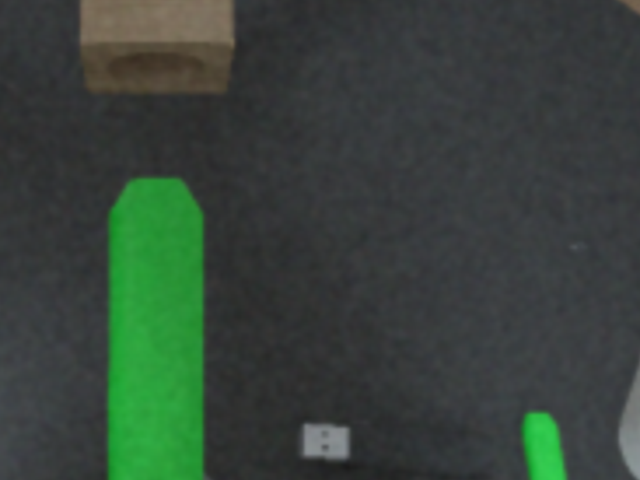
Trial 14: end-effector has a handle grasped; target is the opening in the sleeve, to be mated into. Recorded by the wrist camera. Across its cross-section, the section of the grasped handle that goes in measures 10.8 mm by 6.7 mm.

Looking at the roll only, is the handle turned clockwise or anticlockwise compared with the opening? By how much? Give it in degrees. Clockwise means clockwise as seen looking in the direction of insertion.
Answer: 0°
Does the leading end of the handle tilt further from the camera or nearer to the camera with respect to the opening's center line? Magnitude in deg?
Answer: 0°
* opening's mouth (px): (156, 68)
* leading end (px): (156, 184)
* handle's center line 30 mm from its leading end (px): (155, 422)
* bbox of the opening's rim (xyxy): [106, 53, 206, 83]
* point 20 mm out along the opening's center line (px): (157, 206)
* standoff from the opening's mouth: 0.017 m
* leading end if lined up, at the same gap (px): (156, 186)
